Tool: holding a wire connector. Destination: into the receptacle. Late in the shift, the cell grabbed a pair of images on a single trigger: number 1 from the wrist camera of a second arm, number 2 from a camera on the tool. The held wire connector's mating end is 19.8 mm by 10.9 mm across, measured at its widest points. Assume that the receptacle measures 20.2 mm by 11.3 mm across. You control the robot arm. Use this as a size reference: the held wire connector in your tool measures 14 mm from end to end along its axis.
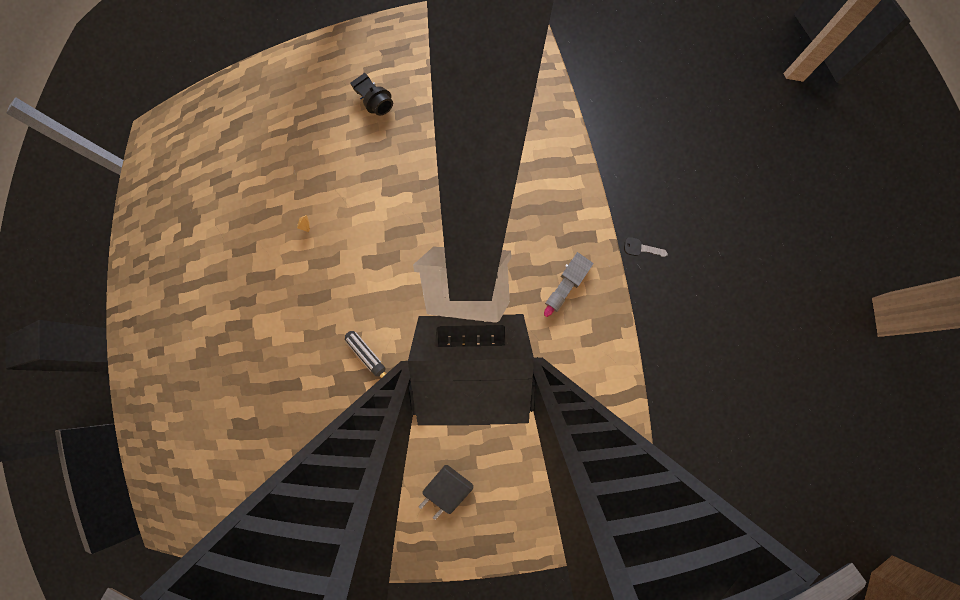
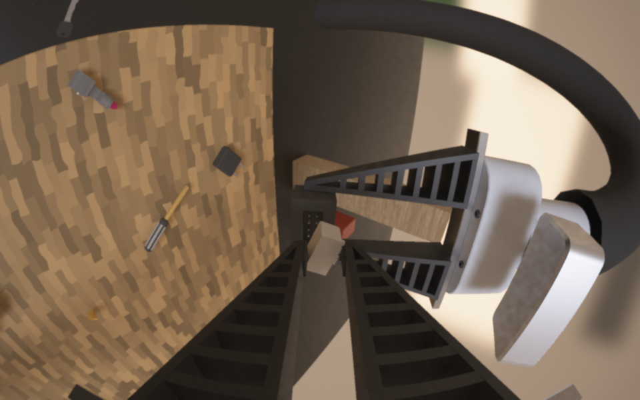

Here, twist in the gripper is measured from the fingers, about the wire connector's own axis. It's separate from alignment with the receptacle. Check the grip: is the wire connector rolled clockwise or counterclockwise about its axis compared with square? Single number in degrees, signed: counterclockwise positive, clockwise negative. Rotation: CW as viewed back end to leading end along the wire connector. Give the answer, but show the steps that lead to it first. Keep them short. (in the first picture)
Across its leading end, its midline runs from (434, 304) to (504, 311)
Square in the fingers, that would run from (430, 312) to (506, 303)
So it's rolled about 25° clockwise
Answer: -25
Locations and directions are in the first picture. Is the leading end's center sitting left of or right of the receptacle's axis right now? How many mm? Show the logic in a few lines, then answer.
Leading end at (468, 308), receptacle at (470, 335)
Gap along the axis ≈ 11.5 mm
Pushed straight in, it lands at (469, 345)
Its miss has a component of 1.5 px left
Scale that way ≈ 3.58 px/mm
Offset = 1.5 / 3.58 = 0.4 mm
Answer: Left, 0.4 mm
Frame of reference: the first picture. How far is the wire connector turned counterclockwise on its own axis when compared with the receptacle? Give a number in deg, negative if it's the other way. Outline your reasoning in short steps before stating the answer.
Across its leading end, its midline runs from (434, 304) to (504, 311)
Matched to the receptacle, that would run from (430, 311) to (506, 304)
So it's rolled about 21° clockwise
Answer: -21
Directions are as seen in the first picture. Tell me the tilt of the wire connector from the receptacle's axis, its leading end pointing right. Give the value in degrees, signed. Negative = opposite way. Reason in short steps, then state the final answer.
Leading end at (468, 308)
10 mm back along its center line: (464, 273)
If it were straight, that would be at (467, 272)
The difference has a component of 3.1 px left
At about 4.04 px/mm, that's 3.1 / 4.04 = 0.8 mm
Its back end leans asin(0.8 / 10) = 5° that way, so its leading end points right
Answer: 5
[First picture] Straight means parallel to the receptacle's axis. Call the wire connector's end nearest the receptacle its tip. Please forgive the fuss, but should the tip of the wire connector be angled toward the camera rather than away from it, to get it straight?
Yes
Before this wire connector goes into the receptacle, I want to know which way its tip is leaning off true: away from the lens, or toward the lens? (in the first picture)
Away from the lens
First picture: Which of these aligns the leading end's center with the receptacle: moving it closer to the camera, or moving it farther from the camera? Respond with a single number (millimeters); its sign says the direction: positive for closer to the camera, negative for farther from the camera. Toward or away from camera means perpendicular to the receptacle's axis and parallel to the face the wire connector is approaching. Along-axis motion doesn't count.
-5.0
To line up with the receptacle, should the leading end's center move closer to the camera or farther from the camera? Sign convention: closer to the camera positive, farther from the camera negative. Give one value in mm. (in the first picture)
-5.0
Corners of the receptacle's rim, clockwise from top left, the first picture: (437, 326), (504, 324), (507, 345), (433, 347)
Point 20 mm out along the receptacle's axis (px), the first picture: (468, 270)
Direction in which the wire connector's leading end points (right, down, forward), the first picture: [0.07, 0.86, 0.51]
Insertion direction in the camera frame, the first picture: [0.00, 0.89, 0.46]
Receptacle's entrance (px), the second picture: (312, 227)
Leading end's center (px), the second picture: (322, 239)
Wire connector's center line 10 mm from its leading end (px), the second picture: (323, 251)
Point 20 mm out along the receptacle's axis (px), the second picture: (312, 247)
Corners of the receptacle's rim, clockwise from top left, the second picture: (302, 210), (324, 211), (321, 244), (301, 243)
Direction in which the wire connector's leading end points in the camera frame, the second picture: [-0.08, -0.45, 0.89]
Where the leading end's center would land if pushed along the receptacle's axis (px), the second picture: (321, 228)
